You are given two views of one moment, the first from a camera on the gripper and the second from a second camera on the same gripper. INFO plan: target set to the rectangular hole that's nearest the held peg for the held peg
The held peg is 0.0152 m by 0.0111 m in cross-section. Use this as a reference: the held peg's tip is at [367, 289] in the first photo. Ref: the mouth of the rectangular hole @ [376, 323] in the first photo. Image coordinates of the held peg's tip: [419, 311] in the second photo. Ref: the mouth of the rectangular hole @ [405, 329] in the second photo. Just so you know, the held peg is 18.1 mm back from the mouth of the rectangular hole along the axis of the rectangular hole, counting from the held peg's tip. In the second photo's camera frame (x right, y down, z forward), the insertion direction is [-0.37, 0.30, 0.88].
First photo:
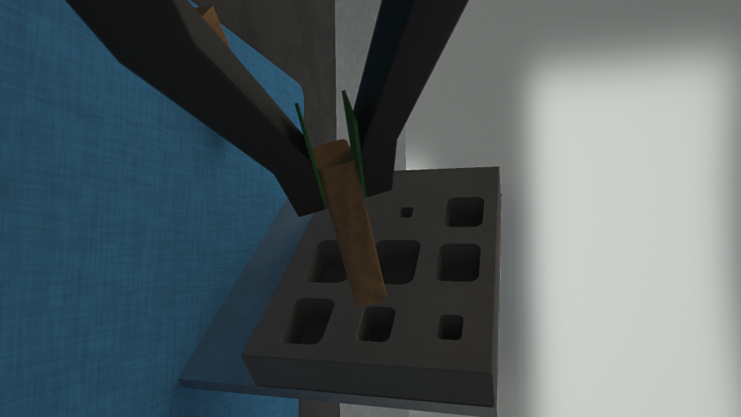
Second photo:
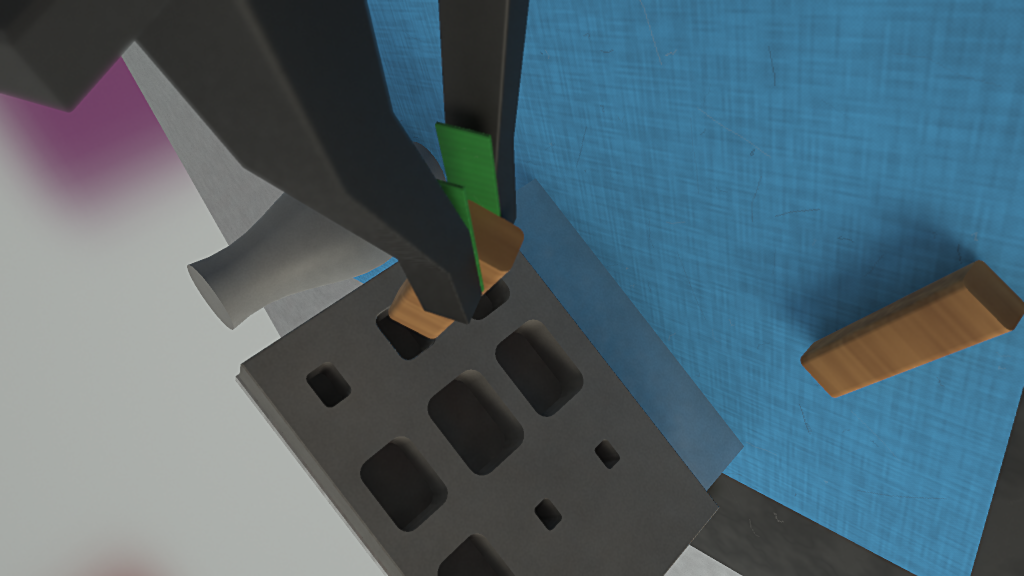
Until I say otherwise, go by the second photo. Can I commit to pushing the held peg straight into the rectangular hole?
No. Turn the held peg 27° clockwise, as seen from its tail end. Then slide it straight in.
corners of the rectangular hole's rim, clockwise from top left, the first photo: [365, 306], [396, 307], [388, 342], [355, 340]
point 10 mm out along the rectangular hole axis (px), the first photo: [371, 304]
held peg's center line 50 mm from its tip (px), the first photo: [336, 168]
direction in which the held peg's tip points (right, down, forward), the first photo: [0.18, 0.80, 0.57]
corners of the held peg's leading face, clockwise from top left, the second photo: [403, 281], [451, 307], [435, 341], [385, 315]
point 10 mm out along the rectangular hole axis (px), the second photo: [413, 320]
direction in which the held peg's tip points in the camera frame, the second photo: [-0.37, 0.30, 0.88]
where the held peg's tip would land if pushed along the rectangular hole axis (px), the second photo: [404, 328]
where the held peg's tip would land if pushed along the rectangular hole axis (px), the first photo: [376, 324]
